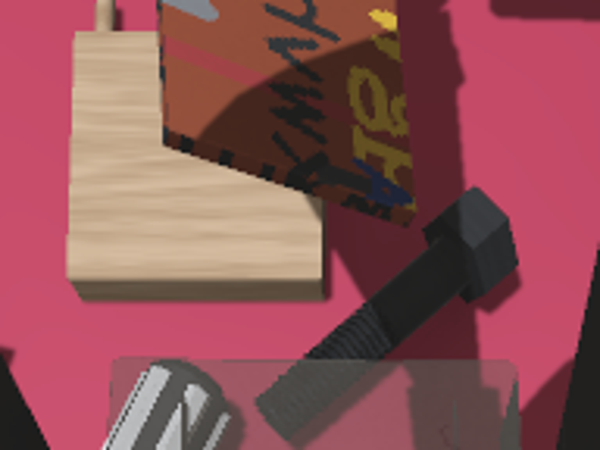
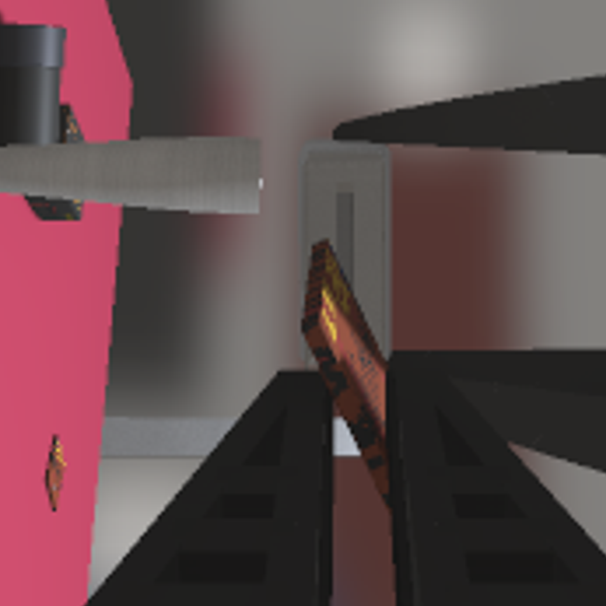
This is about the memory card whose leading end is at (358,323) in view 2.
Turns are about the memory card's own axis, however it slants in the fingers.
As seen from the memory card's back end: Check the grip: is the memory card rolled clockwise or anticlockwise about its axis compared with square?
Anticlockwise
